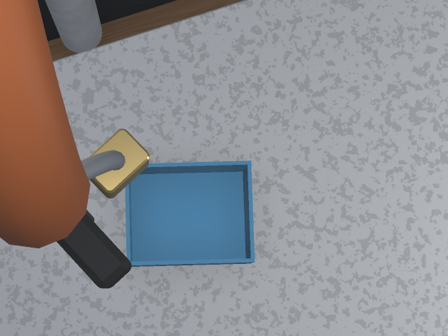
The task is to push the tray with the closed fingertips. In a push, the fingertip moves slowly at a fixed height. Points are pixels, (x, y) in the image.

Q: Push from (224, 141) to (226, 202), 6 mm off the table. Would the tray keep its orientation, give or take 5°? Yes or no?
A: No
